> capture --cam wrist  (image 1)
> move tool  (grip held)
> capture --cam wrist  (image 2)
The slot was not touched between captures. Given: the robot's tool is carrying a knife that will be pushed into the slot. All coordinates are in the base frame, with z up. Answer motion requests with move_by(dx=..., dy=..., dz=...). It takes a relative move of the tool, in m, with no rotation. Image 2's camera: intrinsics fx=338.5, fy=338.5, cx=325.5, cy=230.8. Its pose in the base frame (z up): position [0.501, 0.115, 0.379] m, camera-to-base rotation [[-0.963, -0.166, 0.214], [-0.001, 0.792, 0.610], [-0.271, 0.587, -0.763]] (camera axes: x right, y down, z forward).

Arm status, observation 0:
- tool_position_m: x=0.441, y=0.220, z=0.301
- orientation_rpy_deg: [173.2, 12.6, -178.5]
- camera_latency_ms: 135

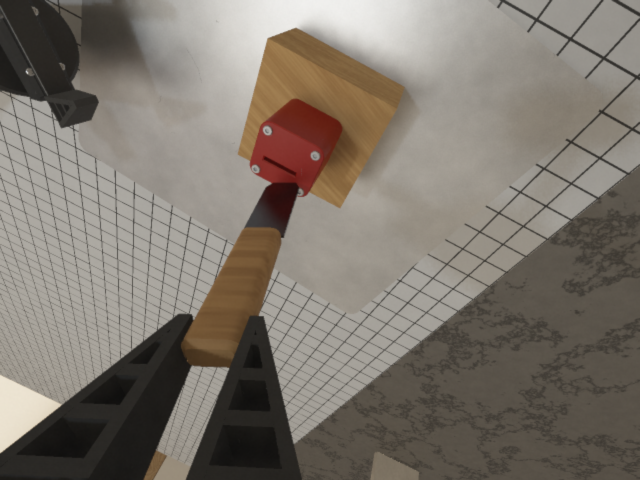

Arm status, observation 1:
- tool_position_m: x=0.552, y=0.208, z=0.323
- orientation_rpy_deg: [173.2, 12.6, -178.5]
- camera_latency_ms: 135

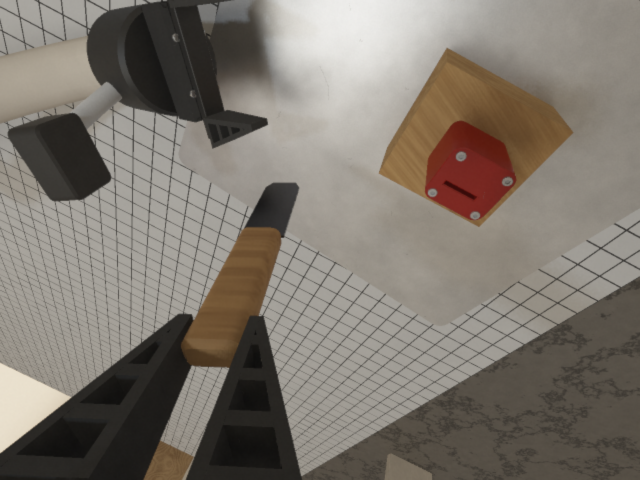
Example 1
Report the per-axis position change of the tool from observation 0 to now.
x=0.111, y=-0.012, z=0.022
